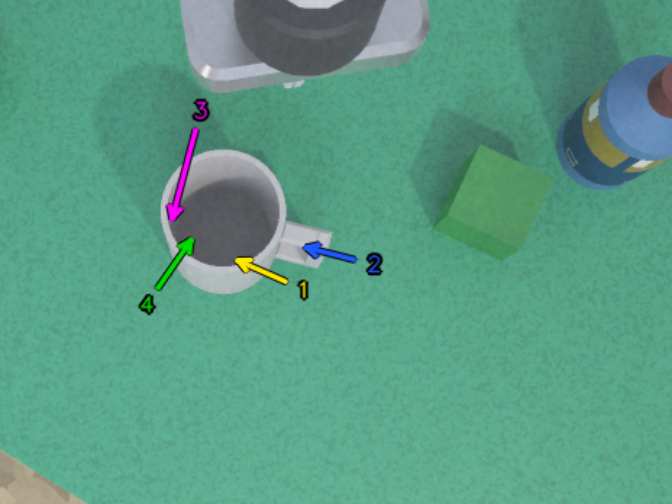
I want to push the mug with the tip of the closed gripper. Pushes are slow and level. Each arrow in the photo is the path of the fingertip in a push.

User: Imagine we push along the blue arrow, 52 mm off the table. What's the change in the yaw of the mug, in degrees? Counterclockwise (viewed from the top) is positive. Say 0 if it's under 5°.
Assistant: 0

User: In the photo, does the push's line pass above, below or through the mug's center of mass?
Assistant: Through it

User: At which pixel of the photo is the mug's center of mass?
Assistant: (233, 230)
